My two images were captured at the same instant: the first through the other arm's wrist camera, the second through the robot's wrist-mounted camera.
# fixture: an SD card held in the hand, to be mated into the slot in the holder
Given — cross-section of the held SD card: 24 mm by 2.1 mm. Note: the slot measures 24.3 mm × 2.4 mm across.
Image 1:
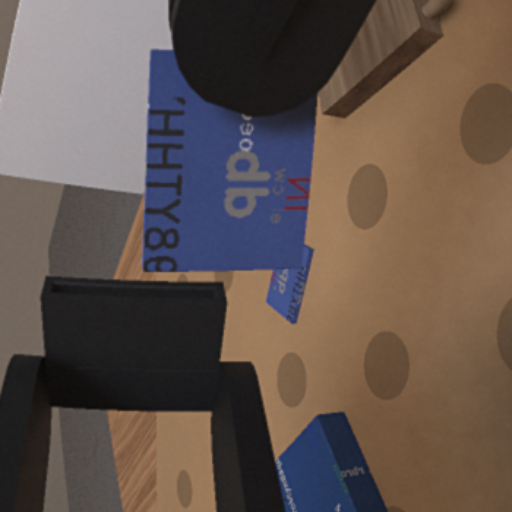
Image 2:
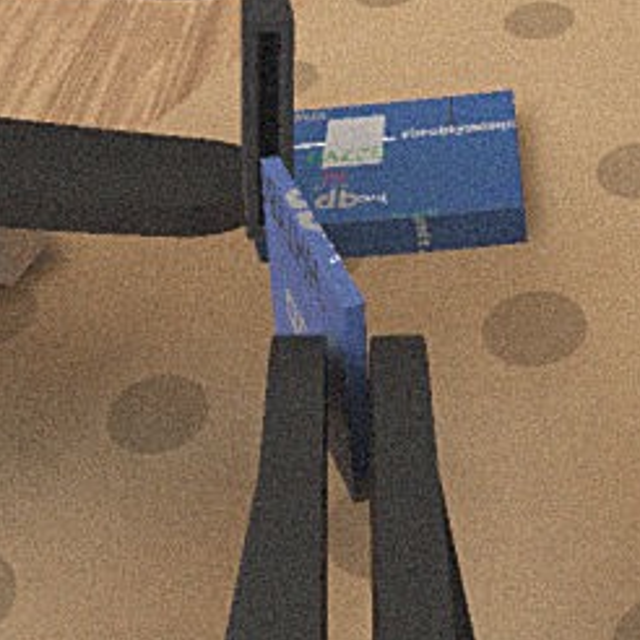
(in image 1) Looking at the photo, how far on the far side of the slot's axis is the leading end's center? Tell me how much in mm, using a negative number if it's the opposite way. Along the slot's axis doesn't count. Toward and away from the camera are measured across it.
+1.7
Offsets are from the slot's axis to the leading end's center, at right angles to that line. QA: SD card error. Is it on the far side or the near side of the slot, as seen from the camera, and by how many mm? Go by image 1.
Far side, 1.7 mm
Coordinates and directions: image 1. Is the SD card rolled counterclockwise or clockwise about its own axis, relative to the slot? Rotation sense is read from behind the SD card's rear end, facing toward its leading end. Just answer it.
counterclockwise
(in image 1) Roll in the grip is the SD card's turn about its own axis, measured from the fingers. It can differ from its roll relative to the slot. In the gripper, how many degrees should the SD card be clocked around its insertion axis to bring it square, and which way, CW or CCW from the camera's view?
3° CW
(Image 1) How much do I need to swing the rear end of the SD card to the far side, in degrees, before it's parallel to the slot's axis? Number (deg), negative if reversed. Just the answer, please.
-10
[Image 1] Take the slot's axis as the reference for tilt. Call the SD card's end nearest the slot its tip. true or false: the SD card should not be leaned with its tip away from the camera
false
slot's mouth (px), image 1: (134, 290)
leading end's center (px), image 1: (222, 268)
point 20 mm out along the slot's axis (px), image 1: (137, 170)
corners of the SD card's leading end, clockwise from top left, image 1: (141, 266), (297, 263), (301, 268), (142, 272)
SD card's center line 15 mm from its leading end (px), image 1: (229, 172)
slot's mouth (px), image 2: (269, 134)
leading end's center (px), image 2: (276, 249)
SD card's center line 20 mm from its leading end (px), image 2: (323, 341)
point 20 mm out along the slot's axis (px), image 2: (280, 212)
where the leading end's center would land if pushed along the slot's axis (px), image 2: (274, 233)
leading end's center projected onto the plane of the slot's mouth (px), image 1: (220, 290)
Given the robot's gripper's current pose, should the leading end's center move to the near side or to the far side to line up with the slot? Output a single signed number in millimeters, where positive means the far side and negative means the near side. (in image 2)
-13.1
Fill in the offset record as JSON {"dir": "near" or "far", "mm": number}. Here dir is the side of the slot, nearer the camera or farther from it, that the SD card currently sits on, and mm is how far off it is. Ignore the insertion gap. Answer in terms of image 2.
{"dir": "far", "mm": 13.1}
